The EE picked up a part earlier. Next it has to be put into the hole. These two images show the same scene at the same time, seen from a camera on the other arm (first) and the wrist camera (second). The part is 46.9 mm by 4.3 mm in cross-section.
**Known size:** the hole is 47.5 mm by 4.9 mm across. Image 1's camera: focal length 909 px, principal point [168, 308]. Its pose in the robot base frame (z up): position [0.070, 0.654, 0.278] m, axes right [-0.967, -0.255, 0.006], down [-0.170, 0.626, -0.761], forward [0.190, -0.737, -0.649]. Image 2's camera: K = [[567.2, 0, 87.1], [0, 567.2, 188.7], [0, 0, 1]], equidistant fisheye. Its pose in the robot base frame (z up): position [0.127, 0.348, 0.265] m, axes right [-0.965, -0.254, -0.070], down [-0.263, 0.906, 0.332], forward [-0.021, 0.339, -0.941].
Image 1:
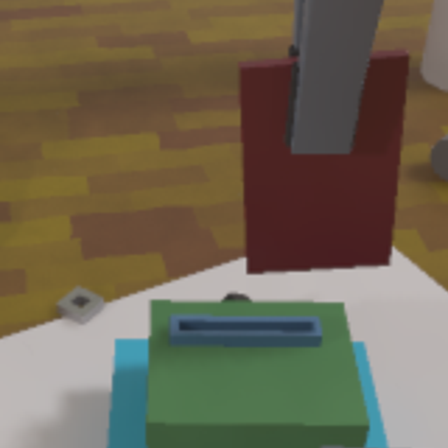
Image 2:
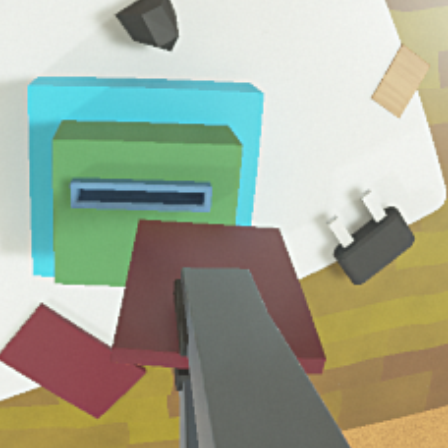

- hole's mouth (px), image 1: [245, 324]
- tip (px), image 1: [317, 266]
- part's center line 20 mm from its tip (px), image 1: [318, 216]
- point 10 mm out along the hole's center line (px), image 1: [247, 303]
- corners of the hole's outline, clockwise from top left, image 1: [177, 319], [312, 321], [314, 330], [177, 328]
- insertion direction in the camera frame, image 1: [-0.01, 0.76, 0.65]
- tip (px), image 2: [209, 229]
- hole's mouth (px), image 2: [141, 197]
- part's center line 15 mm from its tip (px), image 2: [210, 248]
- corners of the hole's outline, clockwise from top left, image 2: [77, 189], [204, 193], [203, 205], [77, 201]
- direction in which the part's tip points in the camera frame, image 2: [0.16, -0.33, 0.93]
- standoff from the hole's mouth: 26.6 mm
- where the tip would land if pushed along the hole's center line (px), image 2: [199, 201]
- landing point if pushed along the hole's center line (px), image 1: [308, 326]
